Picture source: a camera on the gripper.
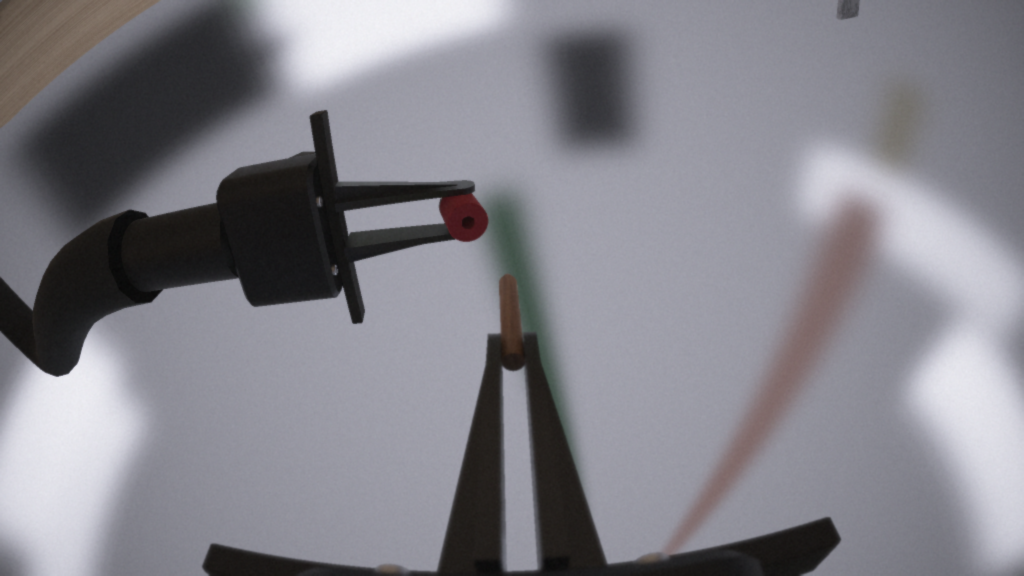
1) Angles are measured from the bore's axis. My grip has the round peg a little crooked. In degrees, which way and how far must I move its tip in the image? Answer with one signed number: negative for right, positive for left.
15°
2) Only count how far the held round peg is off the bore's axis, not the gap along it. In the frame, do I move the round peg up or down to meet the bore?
down
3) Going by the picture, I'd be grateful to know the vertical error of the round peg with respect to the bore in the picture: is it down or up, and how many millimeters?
Up, 4.0 mm
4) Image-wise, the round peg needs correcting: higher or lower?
Lower
